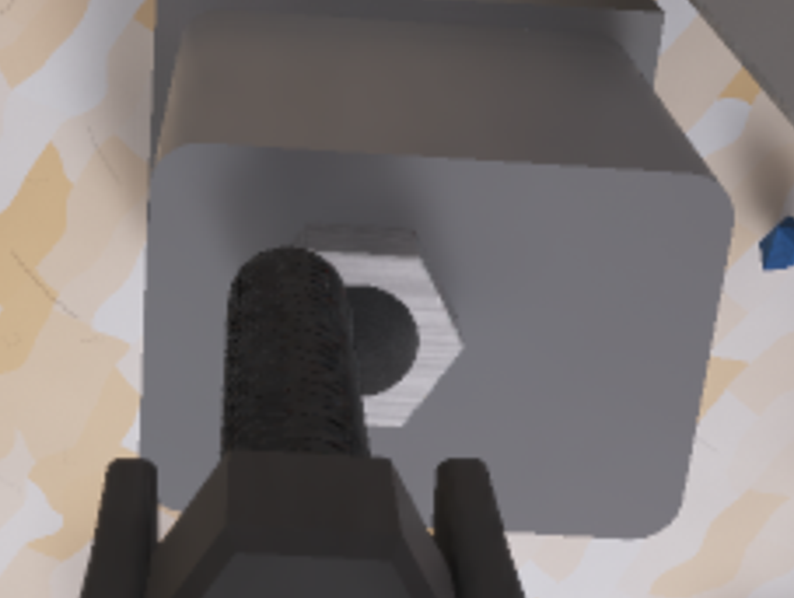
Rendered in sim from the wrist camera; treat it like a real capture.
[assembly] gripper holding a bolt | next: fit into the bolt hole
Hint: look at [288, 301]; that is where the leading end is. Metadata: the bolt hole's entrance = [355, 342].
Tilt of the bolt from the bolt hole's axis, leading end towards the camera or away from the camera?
Away

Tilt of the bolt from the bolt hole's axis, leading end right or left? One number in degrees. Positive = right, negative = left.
-1

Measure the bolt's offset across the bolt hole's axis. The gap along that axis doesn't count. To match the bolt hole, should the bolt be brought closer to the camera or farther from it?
Farther

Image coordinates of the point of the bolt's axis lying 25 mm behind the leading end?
[291, 387]

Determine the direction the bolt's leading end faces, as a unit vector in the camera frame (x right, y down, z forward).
[0.00, -0.33, 0.94]

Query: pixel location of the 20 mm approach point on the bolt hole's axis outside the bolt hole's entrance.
[362, 413]

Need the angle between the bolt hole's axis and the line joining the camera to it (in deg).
27

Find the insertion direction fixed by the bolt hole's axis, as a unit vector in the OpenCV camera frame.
[0.02, -0.37, 0.93]

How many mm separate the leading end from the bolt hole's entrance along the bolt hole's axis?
11 mm

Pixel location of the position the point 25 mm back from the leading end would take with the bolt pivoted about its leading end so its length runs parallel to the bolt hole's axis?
[288, 394]

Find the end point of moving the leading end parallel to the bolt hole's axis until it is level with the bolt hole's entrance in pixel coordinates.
[287, 265]
